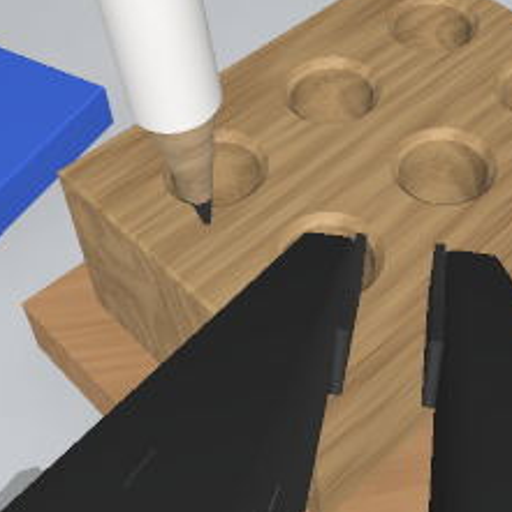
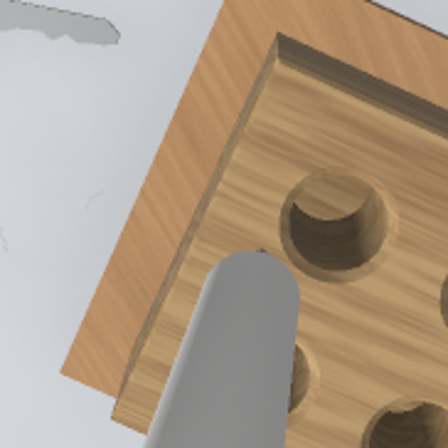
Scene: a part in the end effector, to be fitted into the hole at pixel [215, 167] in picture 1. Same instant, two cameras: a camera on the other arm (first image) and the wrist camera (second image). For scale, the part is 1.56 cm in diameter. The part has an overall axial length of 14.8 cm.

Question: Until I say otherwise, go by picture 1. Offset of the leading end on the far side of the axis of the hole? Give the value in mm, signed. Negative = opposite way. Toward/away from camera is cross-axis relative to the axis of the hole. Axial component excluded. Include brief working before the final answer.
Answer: Picture 1: leading end at (207, 221), hole at (215, 167)
Picture 2: leading end at (261, 253), hole at (338, 225)
Let g be the gap along the axis, d the offset away from picture 1's camera, and s the offset to the right in picture 1
s ≈ -3.4 mm
In picture 1 it looks -10.0 mm out along the axis: 0.7 g + 0.72 d + 0.01 s = -10.0
In picture 2 it looks -14.5 mm across the axis (right is positive): 0.93 d + 0.37 s = -14.5
Solving: g = 0.4 mm, d = -14.2 mm
=> -14.2
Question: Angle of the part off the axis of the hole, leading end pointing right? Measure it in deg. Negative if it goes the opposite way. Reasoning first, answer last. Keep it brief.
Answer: Leading end at (207, 221)
30 mm back along its center line: (179, 112)
If it were straight, that would be at (186, 107)
The difference has a component of 8.3 px left
At about 5.96 px/mm, that's 8.3 / 5.96 = 1.4 mm
Its rear end leans asin(1.4 / 30) = 3° that way, so its leading end points right
=> 3
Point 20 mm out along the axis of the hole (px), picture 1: (203, 94)
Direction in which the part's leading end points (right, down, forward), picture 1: [0.05, 0.69, 0.72]
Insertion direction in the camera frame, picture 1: [0.01, 0.72, 0.70]
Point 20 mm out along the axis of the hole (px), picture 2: (343, 253)
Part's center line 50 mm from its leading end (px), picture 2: (243, 327)
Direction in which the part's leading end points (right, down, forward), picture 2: [0.14, -0.29, 0.95]
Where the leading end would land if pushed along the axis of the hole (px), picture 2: (261, 252)
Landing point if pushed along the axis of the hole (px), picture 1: (207, 223)
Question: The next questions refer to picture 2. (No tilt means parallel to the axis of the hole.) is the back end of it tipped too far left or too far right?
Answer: left
